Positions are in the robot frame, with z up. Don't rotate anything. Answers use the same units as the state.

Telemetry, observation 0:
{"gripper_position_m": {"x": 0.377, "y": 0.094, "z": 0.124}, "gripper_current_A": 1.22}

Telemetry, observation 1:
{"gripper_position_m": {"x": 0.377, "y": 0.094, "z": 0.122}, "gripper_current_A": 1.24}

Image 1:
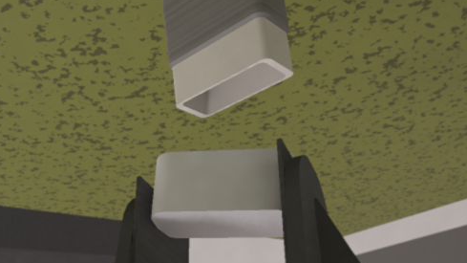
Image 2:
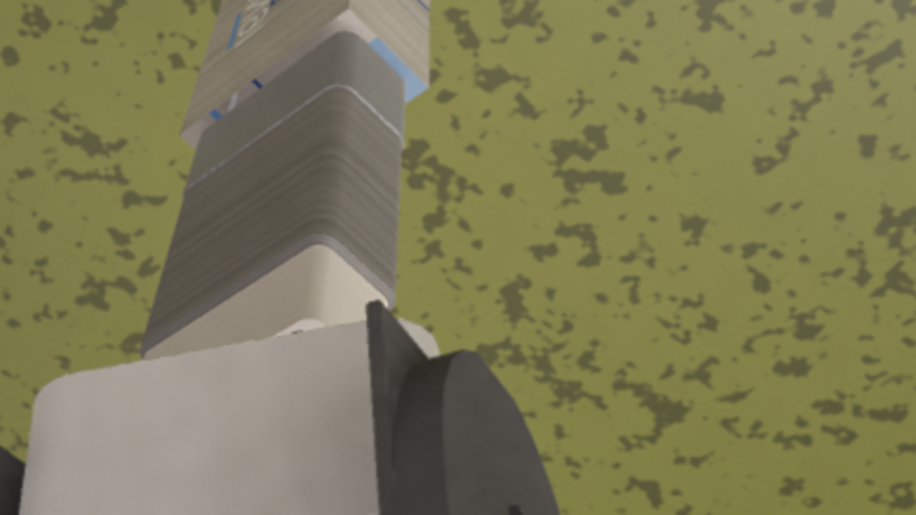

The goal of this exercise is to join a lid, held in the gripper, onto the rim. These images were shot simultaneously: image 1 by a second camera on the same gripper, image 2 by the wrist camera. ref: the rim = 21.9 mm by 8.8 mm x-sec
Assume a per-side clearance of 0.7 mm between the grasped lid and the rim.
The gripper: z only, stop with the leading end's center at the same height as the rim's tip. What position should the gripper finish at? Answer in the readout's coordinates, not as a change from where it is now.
{"x": 0.377, "y": 0.094, "z": 0.112}
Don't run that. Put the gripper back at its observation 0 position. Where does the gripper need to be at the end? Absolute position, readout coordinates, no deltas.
{"x": 0.377, "y": 0.094, "z": 0.124}
